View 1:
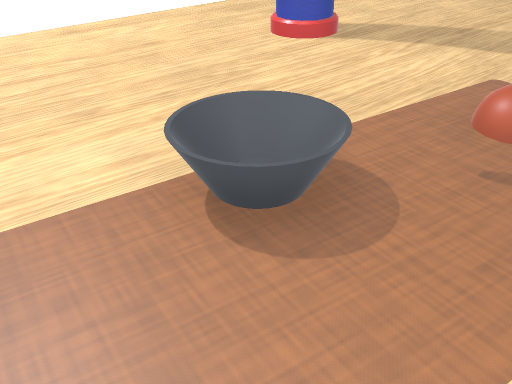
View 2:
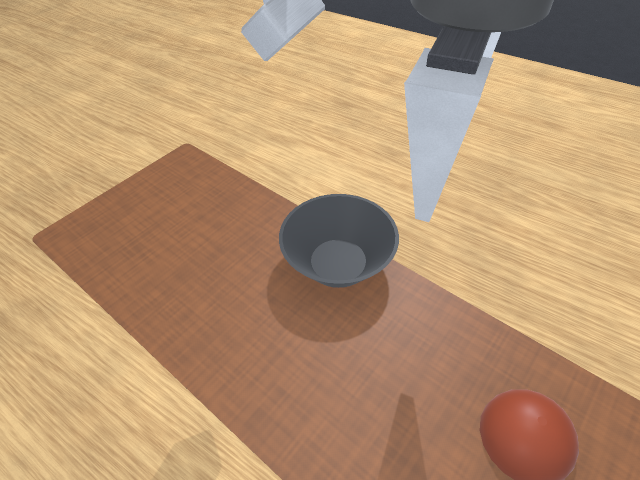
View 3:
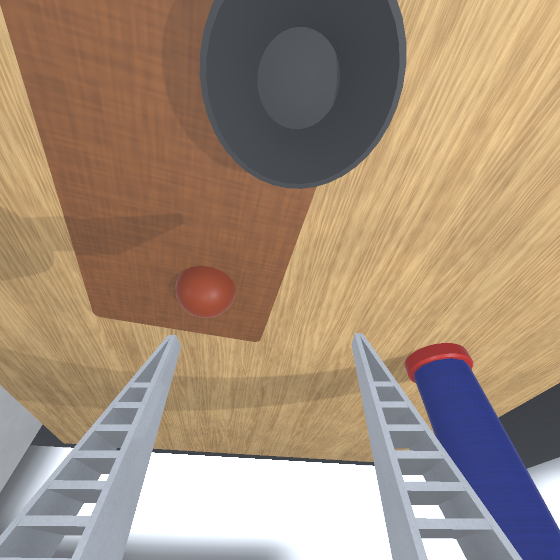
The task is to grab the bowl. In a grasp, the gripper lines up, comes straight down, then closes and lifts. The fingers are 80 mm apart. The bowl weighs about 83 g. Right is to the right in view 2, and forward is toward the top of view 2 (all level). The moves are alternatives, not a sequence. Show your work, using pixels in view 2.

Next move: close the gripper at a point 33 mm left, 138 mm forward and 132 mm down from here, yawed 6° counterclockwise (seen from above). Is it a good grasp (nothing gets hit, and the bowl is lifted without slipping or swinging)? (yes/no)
Open fingertips: (357, 212) and (373, 165)
Their height above the table: 21 mm
Way in: a finger hits the bowl at (362, 198).
Answer: no

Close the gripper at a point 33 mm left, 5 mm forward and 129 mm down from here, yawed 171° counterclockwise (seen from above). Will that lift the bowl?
Open fingertips: (354, 316) and (395, 254)
Their height above the table: 24 mm
Way in: a finger hits the bowl at (394, 238).
Answer: No
